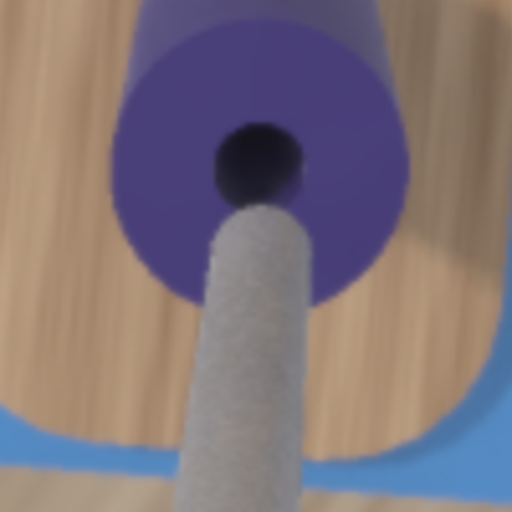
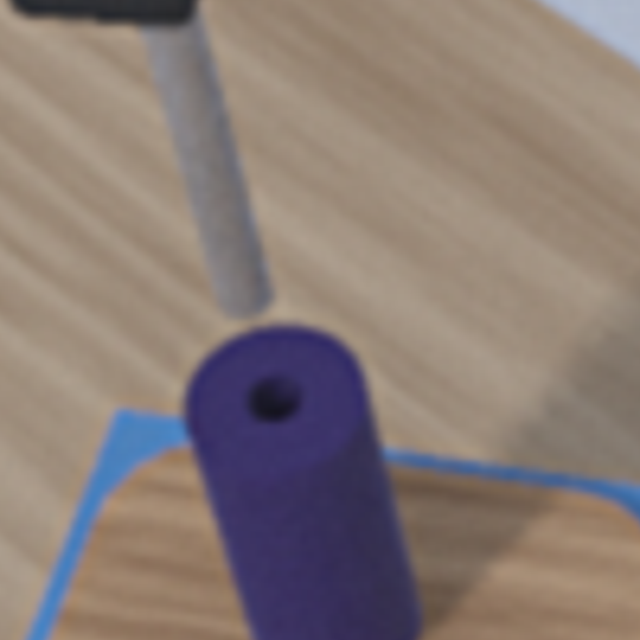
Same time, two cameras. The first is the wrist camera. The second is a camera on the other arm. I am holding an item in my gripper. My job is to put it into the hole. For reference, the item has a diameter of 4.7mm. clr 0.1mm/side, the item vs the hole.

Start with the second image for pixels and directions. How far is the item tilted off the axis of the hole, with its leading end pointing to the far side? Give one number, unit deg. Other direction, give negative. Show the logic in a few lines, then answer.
Leading end at [245, 296]
30 mm back along its center line: [184, 70]
If it were straight, that would be at [179, 58]
The difference has a component of 12.8 px to the near side
At about 10.03 px/mm, that's 12.8 / 10.03 = 1.3 mm
Its back end leans asin(1.3 / 30) = 2° that way, so its leading end points to the far side
=> 2
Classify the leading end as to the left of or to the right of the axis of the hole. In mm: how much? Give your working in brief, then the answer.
Leading end at [245, 296], hole at [275, 399]
Gap along the axis ≈ 14.5 mm
Pushed straight in, it lands at [274, 398]
Its miss has a component of 0.6 px left
Scale that way ≈ 12.04 px/mm
Offset = 0.6 / 12.04 = 0.0 mm
=> 0.0 mm
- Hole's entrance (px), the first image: [259, 168]
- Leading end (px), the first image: [261, 255]
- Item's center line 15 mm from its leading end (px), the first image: [249, 379]
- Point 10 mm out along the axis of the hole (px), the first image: [260, 227]
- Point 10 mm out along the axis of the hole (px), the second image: [255, 329]
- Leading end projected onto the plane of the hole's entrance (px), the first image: [260, 167]
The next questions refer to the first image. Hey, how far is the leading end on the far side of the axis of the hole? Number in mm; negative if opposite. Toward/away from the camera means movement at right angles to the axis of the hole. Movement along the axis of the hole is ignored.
-0.1
